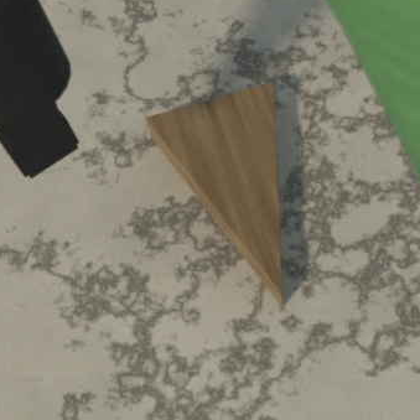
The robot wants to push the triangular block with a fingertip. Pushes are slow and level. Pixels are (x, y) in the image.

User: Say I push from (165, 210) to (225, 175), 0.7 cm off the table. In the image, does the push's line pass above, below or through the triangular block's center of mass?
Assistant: Through it

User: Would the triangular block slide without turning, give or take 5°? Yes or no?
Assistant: Yes
